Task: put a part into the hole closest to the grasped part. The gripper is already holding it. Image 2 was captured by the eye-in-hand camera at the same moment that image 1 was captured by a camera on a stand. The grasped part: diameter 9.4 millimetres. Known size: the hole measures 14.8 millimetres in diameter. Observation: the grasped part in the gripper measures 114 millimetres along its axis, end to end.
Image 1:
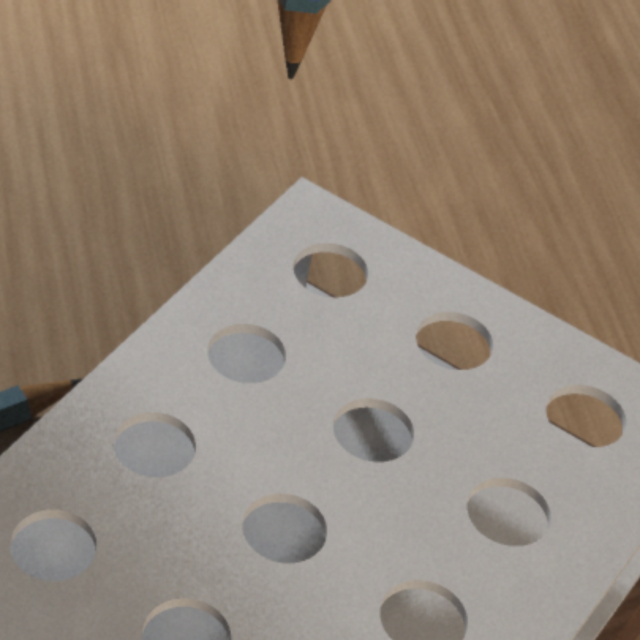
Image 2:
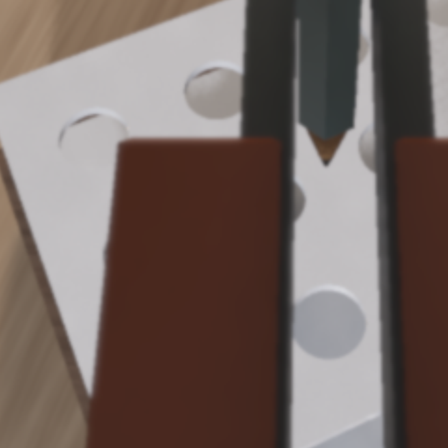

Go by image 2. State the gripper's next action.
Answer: It's lined up and straight, so push it straight in.

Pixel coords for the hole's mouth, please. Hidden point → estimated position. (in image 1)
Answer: (246, 353)

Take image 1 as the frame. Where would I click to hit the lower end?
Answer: (290, 77)

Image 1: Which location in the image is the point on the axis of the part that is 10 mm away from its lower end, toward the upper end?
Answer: (298, 27)

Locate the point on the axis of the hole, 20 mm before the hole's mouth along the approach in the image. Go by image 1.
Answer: (257, 279)

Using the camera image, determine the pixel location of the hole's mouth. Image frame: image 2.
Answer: (328, 321)

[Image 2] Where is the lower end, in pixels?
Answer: (326, 164)

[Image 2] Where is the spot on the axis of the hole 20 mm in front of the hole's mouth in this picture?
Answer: (329, 279)

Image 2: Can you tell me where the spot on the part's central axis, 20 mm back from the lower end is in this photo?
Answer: (327, 98)

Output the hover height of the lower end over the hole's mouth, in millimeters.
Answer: 66 mm

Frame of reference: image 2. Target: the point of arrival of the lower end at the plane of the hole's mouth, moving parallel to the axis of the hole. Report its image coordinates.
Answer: (323, 324)

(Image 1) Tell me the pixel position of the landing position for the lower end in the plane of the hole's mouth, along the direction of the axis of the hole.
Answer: (249, 349)
